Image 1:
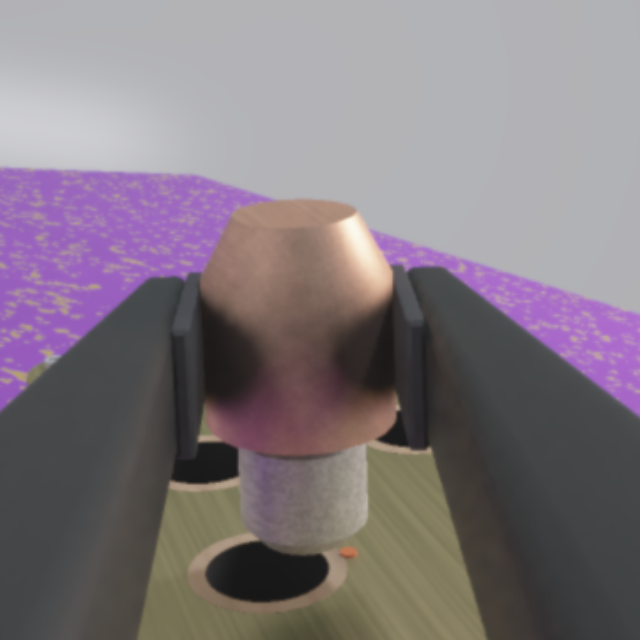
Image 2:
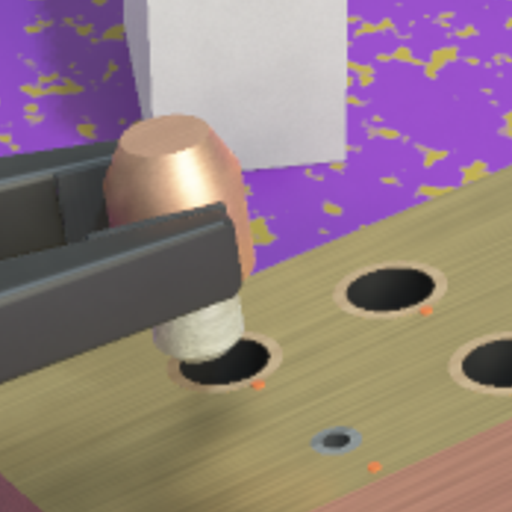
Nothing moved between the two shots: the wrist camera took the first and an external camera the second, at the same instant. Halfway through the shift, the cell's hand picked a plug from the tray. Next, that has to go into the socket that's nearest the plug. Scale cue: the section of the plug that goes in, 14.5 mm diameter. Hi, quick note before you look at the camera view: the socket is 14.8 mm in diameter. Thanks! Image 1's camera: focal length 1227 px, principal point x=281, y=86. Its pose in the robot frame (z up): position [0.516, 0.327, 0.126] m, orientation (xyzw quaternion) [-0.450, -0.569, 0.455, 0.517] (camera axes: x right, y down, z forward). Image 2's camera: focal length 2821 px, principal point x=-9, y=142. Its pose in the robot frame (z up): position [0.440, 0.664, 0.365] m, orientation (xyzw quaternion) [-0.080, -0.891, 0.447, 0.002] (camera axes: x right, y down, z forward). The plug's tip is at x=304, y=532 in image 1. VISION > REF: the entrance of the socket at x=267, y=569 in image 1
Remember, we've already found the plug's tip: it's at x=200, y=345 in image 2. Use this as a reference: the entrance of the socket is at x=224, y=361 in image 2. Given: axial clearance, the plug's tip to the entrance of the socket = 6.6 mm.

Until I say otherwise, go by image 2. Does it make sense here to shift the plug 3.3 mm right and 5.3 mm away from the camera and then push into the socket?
Yes. It's already straight, so go ahead.
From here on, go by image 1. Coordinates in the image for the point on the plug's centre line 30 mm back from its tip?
x=296, y=277
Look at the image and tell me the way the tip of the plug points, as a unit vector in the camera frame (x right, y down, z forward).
[0.03, 0.99, 0.12]
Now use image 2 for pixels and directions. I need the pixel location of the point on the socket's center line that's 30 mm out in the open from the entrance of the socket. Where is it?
x=197, y=196
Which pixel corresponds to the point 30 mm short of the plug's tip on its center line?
x=171, y=177
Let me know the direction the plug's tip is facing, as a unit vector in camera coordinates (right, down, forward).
[0.18, 0.89, 0.43]
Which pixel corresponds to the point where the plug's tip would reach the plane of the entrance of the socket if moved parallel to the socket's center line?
x=206, y=381
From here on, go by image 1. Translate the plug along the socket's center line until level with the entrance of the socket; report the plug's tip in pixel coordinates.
x=307, y=586
